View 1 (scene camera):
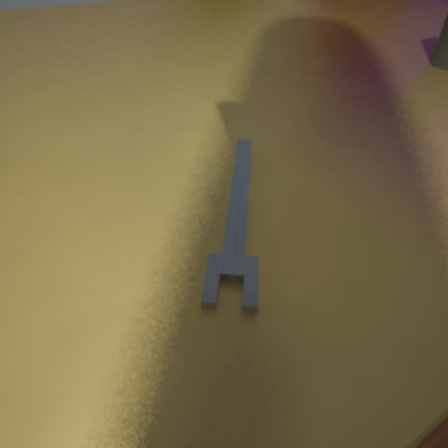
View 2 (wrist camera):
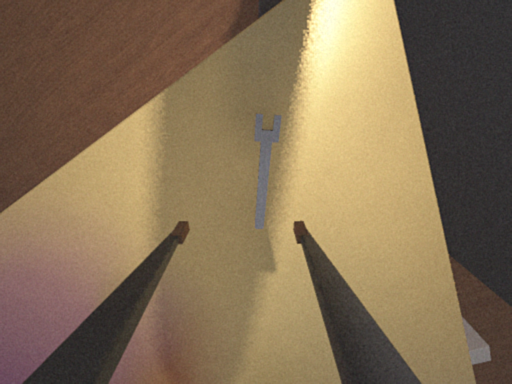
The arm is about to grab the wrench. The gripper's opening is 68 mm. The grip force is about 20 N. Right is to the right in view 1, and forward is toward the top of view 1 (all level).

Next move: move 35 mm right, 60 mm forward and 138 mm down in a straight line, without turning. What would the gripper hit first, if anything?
Nothing
